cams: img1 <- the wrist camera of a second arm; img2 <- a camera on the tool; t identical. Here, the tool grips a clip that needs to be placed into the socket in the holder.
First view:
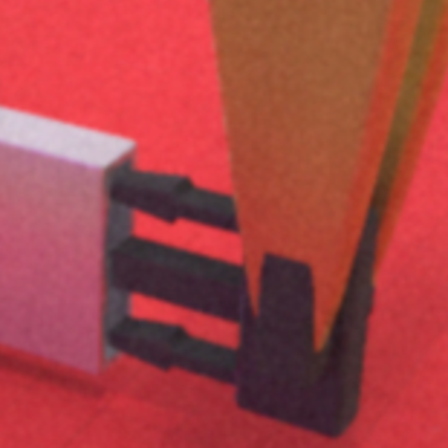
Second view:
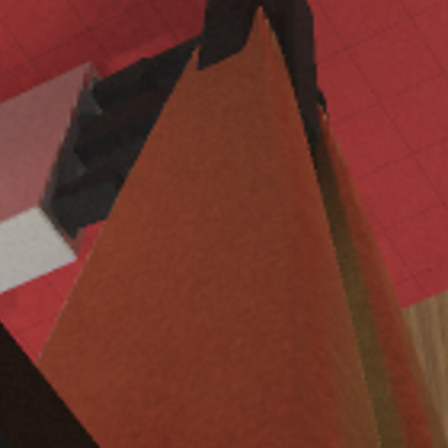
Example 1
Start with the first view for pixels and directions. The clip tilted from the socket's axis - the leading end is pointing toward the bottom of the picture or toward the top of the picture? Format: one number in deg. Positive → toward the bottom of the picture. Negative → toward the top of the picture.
0

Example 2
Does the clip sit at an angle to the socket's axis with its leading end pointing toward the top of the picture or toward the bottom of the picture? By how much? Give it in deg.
0°
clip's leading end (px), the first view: (119,259)
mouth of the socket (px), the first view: (118,261)
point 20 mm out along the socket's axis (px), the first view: (225,293)
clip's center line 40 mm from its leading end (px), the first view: (341,323)
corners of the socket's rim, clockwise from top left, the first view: (108,172), (132,155), (128,342), (105,363)
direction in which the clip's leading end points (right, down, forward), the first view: [-0.88, -0.26, 0.40]
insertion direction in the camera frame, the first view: [-0.88, -0.26, 0.40]
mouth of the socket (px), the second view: (85,149)
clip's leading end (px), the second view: (85,150)
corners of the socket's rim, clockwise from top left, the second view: (93,72), (114,103), (74,243), (47,207)
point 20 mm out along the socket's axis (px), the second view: (184,103)
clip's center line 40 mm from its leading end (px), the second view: (289,57)
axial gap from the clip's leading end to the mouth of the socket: 0.2 mm
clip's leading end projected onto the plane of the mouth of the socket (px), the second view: (84,151)
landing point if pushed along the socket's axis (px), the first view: (118,259)
